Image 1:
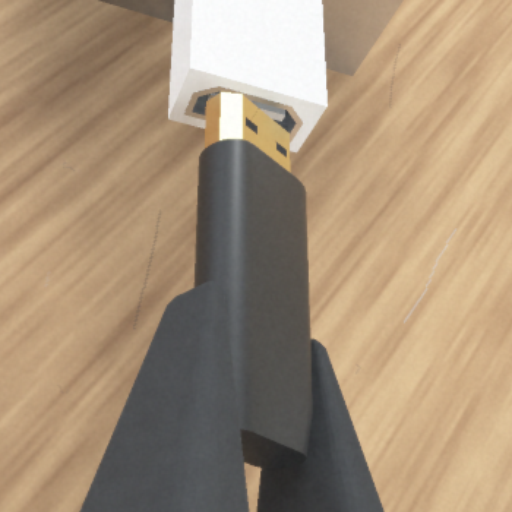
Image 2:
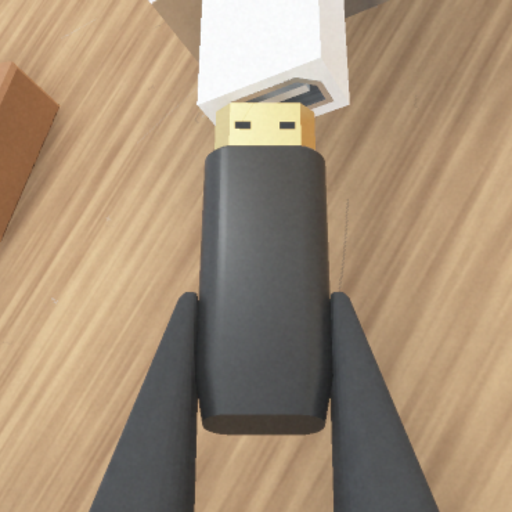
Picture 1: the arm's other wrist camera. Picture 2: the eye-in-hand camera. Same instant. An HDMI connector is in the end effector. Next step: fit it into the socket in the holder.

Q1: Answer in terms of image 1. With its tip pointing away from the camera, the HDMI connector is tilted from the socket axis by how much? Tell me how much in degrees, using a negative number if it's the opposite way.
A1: 0
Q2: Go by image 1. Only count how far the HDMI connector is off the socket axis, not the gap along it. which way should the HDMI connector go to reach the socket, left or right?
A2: left
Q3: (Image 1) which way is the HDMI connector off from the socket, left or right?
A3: right
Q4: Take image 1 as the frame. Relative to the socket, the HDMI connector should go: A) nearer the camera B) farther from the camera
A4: B
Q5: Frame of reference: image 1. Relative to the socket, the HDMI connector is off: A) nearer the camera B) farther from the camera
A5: A
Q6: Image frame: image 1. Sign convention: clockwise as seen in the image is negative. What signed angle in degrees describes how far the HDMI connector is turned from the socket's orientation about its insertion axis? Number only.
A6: -28
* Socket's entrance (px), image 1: [246, 112]
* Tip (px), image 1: [253, 120]
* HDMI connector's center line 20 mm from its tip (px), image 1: [253, 244]
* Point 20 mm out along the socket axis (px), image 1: [246, 231]
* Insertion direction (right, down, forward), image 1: [0.00, -0.90, 0.44]
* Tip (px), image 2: [265, 112]
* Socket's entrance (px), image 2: [273, 104]
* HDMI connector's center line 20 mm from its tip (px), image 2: [264, 229]
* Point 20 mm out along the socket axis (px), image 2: [274, 217]
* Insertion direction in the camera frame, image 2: [0.00, -0.90, 0.44]
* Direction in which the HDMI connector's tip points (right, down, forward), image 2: [0.00, -0.90, 0.44]
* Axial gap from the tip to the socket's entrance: 3.6 mm
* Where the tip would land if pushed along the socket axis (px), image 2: [265, 93]
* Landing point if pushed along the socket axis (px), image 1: [253, 100]
